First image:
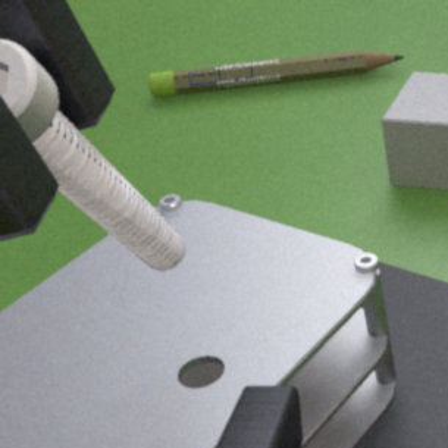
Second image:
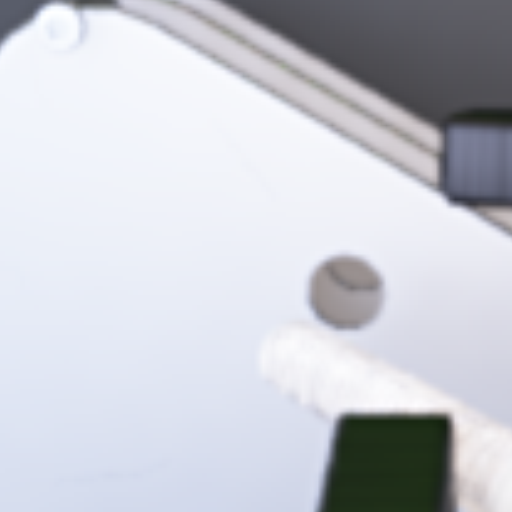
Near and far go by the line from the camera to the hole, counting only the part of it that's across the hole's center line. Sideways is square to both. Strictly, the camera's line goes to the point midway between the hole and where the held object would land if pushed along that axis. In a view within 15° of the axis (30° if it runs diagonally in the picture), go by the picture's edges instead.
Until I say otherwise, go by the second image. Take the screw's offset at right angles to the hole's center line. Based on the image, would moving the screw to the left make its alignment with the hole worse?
Yes
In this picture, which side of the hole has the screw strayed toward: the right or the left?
It has strayed toward the left.
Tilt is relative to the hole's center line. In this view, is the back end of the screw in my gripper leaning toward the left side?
No
